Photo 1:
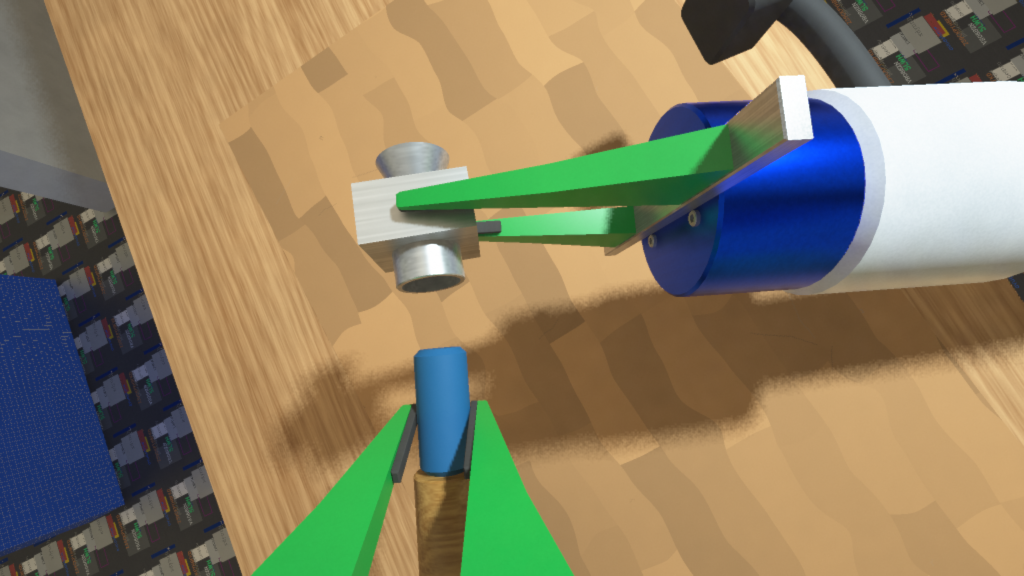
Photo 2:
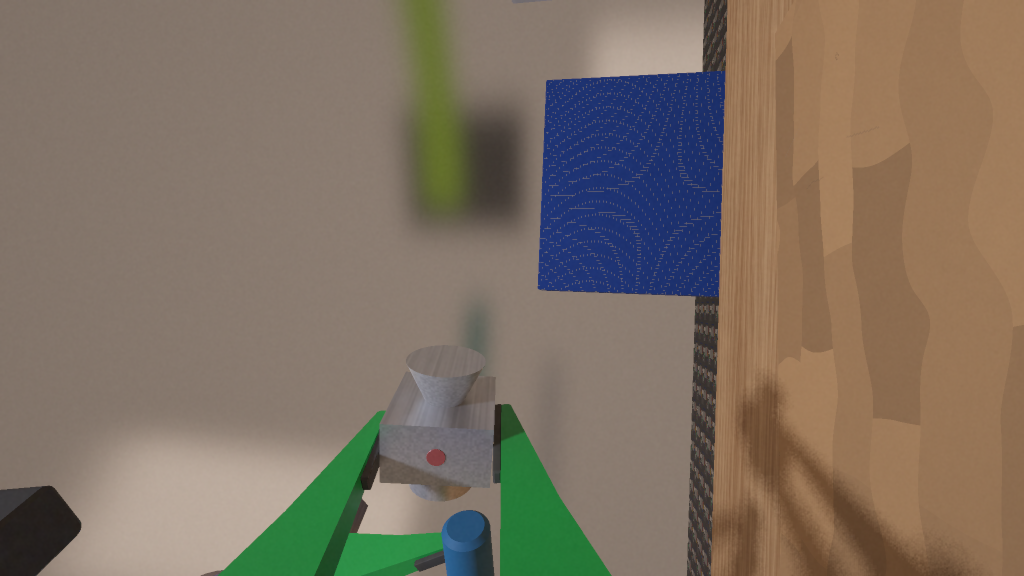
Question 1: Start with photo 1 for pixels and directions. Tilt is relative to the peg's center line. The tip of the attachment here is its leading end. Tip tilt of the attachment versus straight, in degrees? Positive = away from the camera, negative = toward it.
-8°
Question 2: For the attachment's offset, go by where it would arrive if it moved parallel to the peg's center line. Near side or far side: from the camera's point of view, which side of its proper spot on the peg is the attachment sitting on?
Near side
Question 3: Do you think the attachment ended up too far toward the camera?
Yes
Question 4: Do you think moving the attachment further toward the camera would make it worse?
Yes
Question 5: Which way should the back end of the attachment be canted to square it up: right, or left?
It should be canted right.
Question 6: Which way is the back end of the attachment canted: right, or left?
It's canted left.
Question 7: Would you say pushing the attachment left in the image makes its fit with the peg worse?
Yes
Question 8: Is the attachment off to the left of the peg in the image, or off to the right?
It's off to the left.
